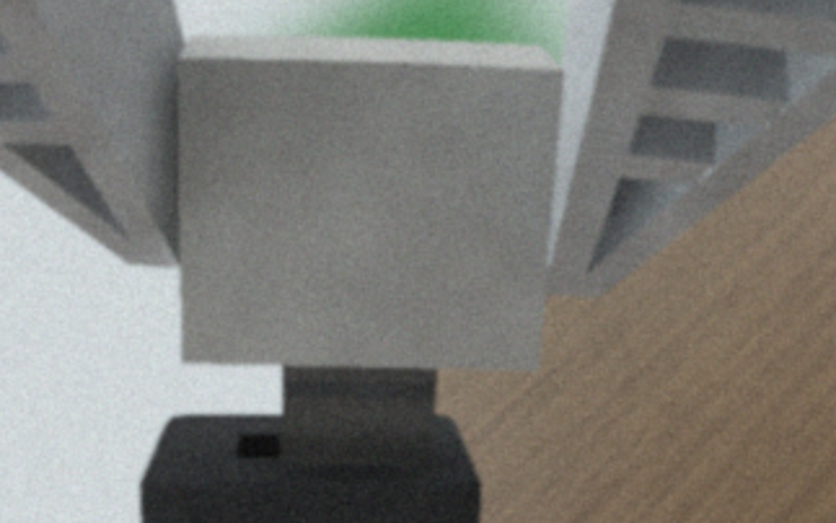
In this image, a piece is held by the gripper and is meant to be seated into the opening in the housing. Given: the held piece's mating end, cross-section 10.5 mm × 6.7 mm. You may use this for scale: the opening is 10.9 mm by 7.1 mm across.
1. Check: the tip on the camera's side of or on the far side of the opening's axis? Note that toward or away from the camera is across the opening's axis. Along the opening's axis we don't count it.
Camera's side

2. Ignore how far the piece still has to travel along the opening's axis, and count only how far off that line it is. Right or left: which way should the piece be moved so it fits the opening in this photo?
left

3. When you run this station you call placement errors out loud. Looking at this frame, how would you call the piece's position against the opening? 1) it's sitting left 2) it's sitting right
2

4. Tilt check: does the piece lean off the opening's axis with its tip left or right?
Left

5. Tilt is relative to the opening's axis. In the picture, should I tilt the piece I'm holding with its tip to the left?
No

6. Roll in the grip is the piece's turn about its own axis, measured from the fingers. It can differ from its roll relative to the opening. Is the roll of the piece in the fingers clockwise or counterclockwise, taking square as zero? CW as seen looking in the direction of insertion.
Counterclockwise

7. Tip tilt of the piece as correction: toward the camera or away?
As correction, the tip should be tilted 12° toward the camera.
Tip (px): (354,444)
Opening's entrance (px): (310,445)
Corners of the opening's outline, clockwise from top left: (240,433), (380,433), (386,458), (234,458)
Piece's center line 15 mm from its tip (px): (362,246)
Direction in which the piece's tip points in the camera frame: [-0.03, 0.88, 0.47]

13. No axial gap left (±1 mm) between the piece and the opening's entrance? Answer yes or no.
Yes
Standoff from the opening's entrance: 1 mm
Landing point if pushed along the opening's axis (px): (354,456)
